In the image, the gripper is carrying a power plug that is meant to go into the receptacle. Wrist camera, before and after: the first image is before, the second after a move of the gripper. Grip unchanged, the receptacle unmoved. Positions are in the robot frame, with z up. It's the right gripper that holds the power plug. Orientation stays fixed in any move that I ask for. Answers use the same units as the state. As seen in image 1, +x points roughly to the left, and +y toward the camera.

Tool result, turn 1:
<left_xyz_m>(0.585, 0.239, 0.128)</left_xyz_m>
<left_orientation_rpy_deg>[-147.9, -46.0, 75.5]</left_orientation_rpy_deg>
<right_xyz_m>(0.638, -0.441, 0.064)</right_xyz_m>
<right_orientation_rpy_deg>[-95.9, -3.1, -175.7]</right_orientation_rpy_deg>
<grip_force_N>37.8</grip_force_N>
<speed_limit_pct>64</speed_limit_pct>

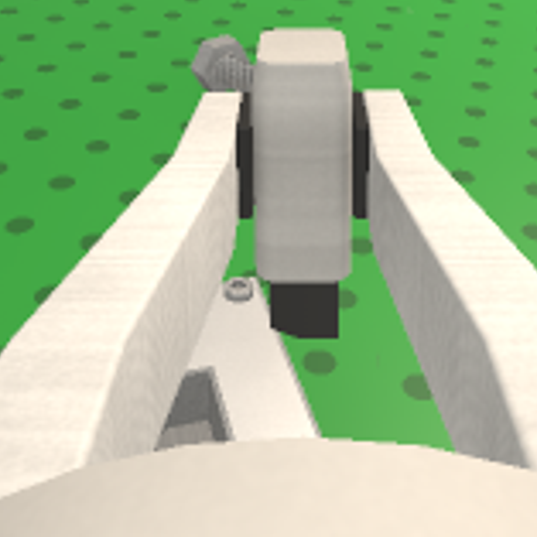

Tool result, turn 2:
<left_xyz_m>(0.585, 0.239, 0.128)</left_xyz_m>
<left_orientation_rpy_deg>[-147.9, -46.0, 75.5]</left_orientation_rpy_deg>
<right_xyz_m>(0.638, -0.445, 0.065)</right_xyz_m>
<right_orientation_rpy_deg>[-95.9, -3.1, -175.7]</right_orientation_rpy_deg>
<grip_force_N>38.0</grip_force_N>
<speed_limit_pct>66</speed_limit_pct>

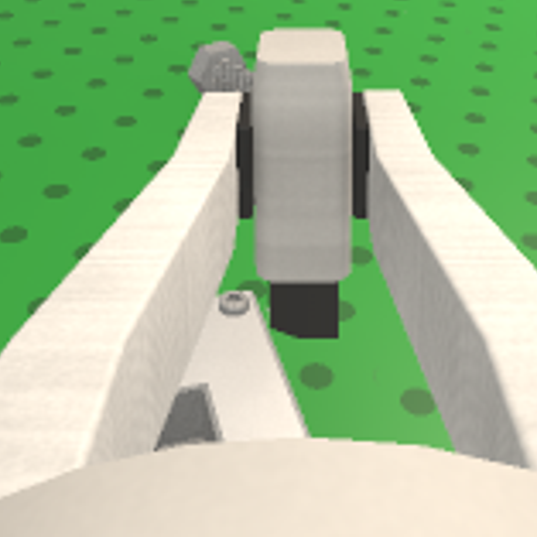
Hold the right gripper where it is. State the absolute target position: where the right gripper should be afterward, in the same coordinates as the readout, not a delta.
(0.638, -0.445, 0.065)

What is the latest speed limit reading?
66%
